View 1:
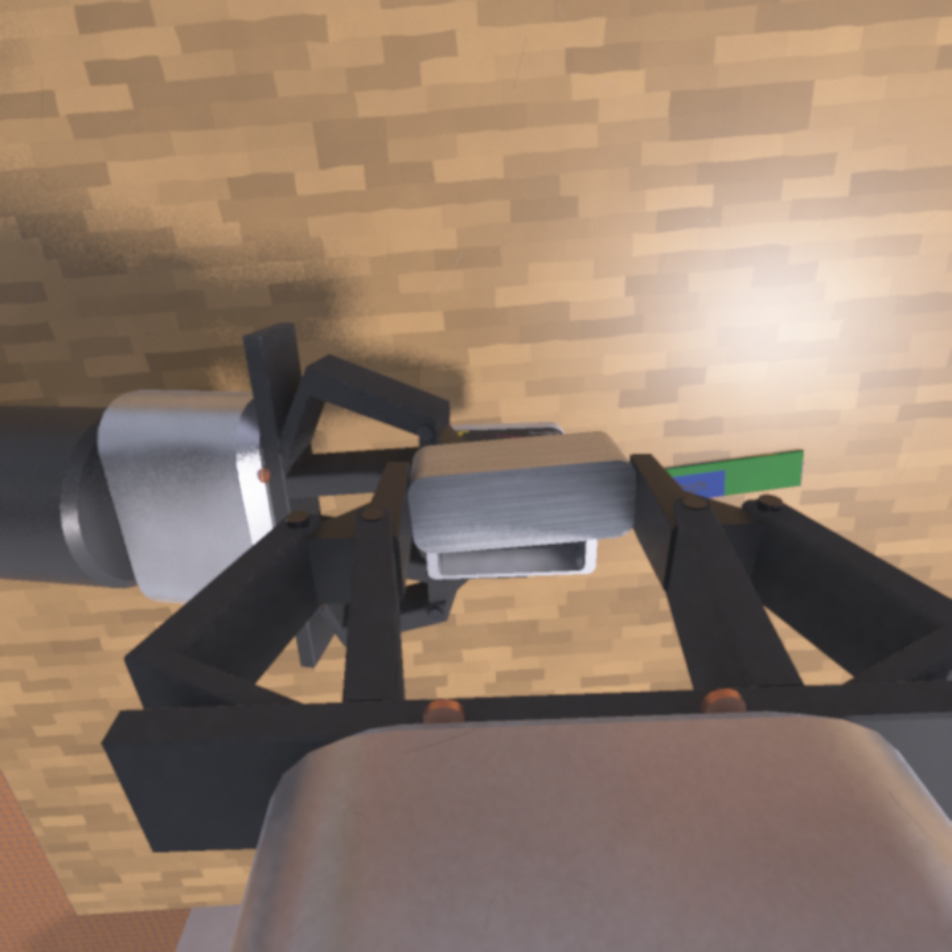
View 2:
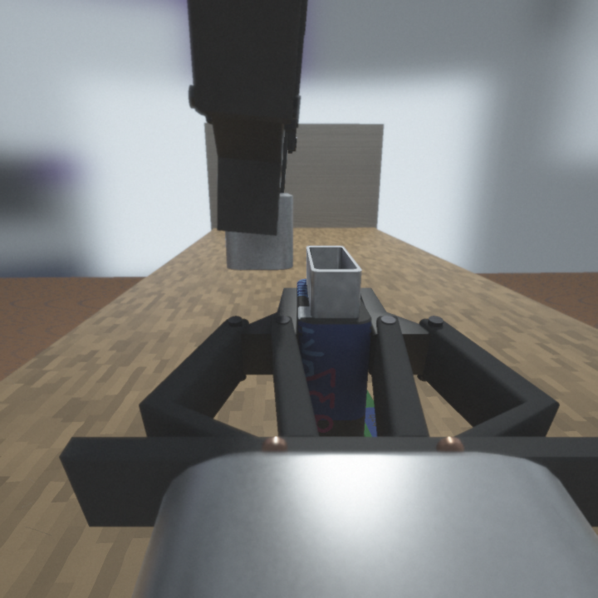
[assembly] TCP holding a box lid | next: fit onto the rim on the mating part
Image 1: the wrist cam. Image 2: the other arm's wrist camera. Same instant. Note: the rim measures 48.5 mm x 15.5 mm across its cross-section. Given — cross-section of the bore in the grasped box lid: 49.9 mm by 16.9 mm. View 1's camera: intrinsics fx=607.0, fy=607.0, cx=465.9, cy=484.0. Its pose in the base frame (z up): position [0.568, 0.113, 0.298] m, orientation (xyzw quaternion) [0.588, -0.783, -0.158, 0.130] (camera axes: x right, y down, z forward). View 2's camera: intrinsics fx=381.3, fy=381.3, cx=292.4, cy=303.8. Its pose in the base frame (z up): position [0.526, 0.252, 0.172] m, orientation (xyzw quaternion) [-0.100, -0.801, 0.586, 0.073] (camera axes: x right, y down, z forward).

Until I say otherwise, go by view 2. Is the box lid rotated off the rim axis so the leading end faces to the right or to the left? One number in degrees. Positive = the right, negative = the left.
0.0
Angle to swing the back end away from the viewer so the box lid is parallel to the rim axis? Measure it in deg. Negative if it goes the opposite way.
-0.6
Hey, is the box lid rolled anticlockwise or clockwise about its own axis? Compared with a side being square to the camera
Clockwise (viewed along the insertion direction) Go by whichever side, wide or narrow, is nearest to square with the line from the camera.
clockwise
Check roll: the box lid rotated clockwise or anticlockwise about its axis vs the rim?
anticlockwise
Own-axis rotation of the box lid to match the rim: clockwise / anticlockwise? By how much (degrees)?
3.0° clockwise
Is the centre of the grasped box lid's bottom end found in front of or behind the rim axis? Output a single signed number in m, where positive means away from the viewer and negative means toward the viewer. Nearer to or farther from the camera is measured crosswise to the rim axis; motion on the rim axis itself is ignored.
0.0005
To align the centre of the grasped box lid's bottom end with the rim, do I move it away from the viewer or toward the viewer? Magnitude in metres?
0.0005 m toward
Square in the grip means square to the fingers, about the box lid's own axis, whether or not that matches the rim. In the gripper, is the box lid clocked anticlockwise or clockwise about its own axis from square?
anticlockwise
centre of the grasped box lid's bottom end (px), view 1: [514, 473]
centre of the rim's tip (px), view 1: [511, 553]
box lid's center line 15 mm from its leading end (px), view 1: [520, 497]
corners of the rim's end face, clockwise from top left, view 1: [425, 532], [597, 526], [595, 573], [428, 579]
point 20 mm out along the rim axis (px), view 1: [518, 592]
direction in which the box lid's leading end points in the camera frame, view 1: [-0.03, -0.40, 0.92]
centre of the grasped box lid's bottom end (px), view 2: [261, 255]
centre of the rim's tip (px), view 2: [330, 256]
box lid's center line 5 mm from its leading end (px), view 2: [261, 241]
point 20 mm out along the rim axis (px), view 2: [331, 199]
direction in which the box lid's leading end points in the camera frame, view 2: [0.00, 0.96, 0.30]
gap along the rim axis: 0.0004 m
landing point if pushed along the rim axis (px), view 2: [261, 256]
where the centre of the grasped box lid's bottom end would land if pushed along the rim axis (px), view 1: [514, 473]
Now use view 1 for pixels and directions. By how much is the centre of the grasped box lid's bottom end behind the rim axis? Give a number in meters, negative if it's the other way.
-0.0243
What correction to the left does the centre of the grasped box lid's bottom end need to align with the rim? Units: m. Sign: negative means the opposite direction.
0.0048
